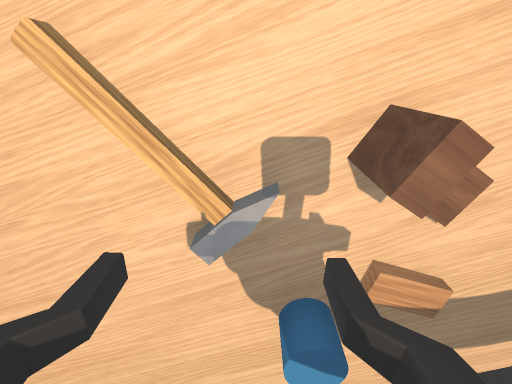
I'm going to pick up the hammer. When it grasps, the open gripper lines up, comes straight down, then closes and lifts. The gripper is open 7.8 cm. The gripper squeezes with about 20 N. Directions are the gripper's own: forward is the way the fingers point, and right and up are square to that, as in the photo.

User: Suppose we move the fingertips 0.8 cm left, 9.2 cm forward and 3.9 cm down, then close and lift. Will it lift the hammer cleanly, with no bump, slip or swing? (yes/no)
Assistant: no

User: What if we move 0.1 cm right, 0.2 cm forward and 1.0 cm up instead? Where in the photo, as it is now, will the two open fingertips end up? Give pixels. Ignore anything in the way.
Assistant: (126, 241) and (329, 246)

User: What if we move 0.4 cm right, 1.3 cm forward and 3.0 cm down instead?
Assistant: (156, 299) and (318, 303)

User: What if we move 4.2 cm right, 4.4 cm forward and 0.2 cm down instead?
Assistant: (239, 218) and (382, 222)

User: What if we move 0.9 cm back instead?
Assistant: (115, 282) and (330, 287)
